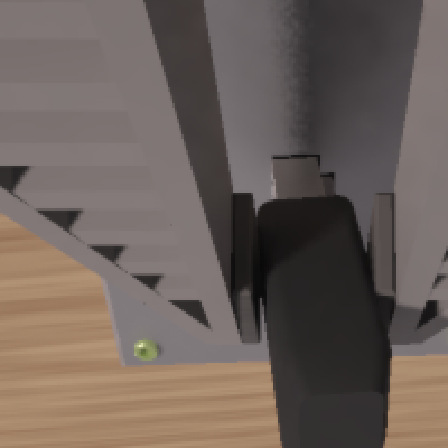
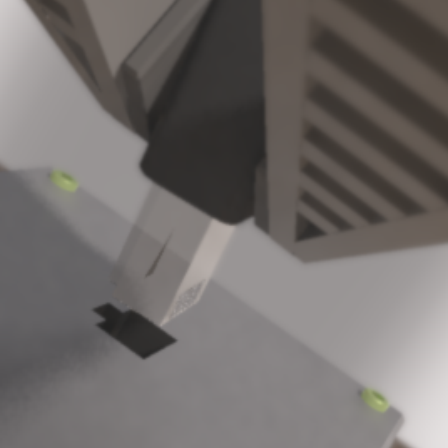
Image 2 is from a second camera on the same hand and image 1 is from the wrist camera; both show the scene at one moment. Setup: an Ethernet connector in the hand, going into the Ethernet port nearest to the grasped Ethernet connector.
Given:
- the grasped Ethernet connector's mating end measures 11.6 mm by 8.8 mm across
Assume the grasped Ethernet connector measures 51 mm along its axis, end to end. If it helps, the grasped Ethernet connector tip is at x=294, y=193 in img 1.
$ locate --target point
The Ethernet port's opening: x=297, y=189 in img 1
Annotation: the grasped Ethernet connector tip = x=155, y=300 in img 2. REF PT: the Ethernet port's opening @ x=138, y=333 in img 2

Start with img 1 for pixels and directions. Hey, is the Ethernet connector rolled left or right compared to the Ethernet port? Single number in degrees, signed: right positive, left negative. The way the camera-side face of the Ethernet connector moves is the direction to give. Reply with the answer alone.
0
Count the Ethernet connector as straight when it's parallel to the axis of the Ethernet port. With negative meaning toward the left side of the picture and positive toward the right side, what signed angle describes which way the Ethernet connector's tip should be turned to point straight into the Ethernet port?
+4°
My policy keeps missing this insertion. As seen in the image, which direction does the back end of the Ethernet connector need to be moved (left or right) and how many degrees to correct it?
Left, 4 degrees
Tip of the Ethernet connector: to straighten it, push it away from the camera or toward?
Toward
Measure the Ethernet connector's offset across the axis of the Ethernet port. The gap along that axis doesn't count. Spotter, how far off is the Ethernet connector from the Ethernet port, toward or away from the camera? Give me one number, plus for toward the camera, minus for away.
+3.6 mm
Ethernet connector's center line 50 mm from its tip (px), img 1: x=339, y=428
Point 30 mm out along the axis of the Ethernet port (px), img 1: x=305, y=326
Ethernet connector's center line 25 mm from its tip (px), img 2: x=247, y=108
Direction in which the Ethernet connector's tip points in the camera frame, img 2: [-0.43, 0.80, 0.42]
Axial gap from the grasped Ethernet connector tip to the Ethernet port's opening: 6.0 mm
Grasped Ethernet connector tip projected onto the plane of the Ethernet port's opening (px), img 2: x=130, y=341
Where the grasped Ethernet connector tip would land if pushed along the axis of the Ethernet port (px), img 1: x=292, y=169
